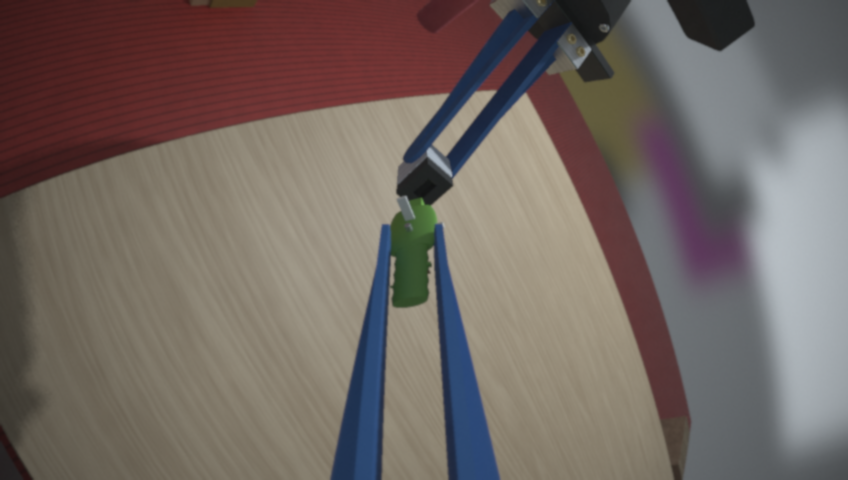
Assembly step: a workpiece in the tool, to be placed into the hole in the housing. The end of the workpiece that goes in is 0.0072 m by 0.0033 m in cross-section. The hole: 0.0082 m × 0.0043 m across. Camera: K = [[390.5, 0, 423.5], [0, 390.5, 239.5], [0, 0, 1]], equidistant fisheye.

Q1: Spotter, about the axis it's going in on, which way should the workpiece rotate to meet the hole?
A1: Counterclockwise
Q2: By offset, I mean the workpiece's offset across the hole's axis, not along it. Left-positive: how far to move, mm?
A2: -4.2 mm
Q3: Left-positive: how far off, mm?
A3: 4.2 mm
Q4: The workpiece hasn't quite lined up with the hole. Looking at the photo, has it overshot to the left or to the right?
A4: It has overshot to the left.
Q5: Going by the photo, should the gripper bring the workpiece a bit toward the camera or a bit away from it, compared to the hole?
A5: A bit toward the camera, 1.2 mm.
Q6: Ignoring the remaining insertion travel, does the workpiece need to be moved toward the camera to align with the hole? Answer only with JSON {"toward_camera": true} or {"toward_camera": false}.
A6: {"toward_camera": true}
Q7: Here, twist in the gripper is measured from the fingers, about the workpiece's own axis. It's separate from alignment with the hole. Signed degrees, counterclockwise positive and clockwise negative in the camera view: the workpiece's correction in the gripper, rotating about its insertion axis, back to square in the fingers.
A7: -18°
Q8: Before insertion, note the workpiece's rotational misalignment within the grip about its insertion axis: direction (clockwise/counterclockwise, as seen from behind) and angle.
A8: Counterclockwise, 18°
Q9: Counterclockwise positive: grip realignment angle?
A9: -18°
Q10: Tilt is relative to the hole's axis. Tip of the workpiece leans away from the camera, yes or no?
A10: No
